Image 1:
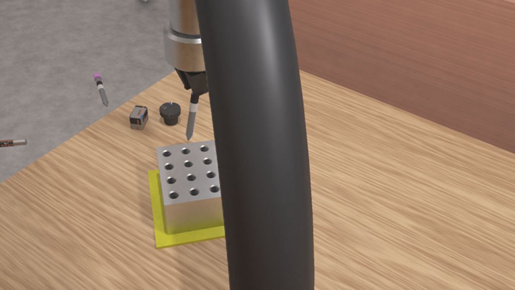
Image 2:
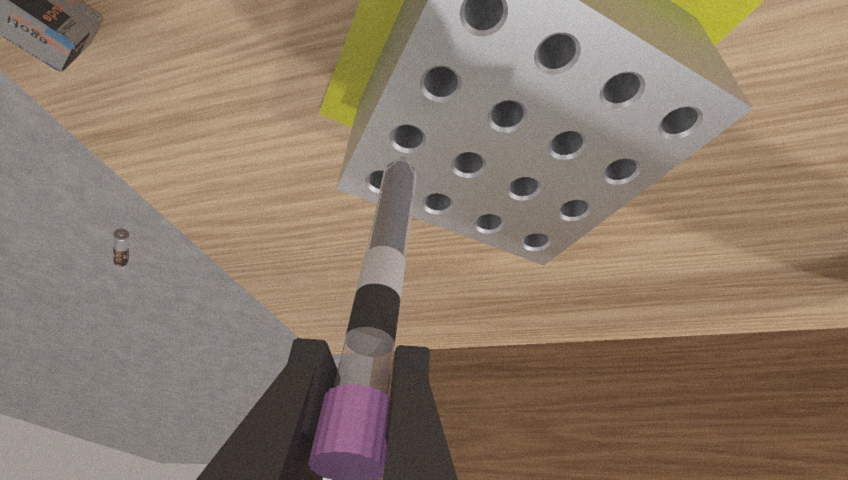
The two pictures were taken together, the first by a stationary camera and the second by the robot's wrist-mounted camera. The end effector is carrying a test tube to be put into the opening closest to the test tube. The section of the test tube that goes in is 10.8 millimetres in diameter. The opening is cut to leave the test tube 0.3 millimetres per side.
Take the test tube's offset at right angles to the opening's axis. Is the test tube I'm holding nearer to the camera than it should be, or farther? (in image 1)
It's farther than it should be.
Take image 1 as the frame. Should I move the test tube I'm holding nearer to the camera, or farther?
I should move it nearer.
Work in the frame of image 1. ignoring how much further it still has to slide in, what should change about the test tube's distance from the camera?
make it closer
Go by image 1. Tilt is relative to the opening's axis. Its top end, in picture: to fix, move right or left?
left
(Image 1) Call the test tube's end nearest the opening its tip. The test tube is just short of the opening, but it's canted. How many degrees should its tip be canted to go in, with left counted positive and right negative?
-9.7°
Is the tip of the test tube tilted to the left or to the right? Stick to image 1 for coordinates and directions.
The tip is tilted to the left.
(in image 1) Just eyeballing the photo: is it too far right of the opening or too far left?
It's too far right.
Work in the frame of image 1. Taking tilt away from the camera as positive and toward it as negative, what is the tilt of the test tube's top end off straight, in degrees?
+5.6°
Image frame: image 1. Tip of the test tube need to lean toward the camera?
No
